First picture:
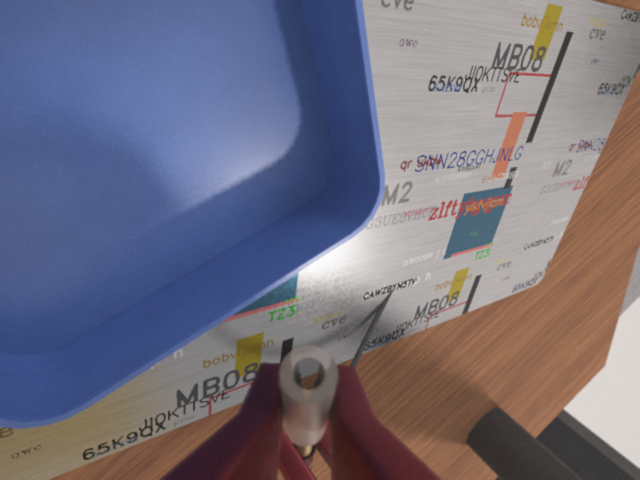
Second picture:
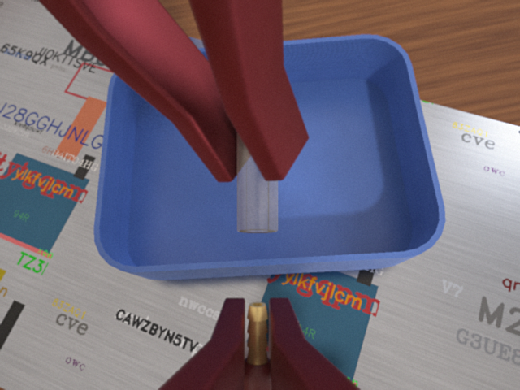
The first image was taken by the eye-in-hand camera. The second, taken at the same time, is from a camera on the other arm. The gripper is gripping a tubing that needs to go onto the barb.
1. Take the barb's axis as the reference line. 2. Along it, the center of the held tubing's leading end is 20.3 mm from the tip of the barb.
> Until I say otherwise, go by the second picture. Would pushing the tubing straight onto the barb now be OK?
Yes. It's lined up and straight, so push it straight on.
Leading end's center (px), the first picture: (305, 425)
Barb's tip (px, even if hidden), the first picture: (304, 438)
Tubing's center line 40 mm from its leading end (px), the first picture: (308, 382)
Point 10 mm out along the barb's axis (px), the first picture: (304, 432)
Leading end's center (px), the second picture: (257, 231)
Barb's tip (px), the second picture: (257, 304)
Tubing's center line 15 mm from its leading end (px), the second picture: (257, 176)
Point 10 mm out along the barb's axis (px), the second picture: (257, 268)
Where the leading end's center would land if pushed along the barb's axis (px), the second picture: (257, 304)
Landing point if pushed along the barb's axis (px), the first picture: (304, 438)
